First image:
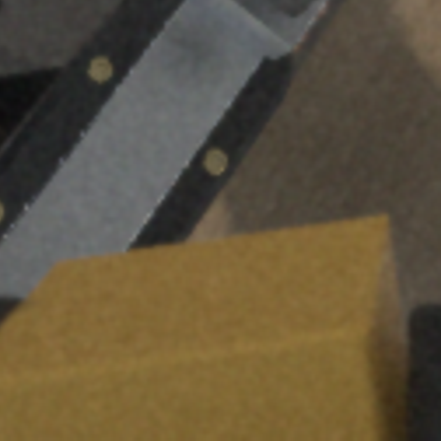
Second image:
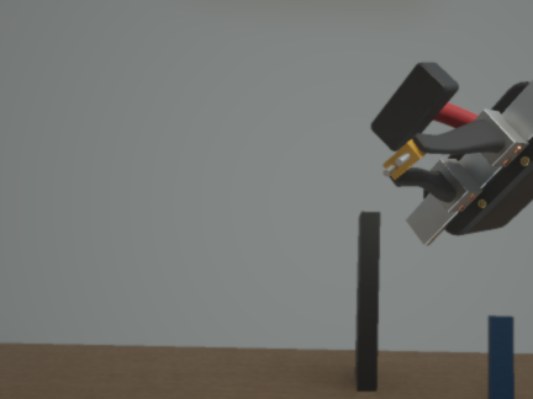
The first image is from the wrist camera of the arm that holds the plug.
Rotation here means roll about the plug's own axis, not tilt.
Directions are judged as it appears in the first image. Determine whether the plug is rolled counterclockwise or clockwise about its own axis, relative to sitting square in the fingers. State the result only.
counterclockwise
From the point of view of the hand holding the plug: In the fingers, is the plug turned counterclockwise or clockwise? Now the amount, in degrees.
9° counterclockwise
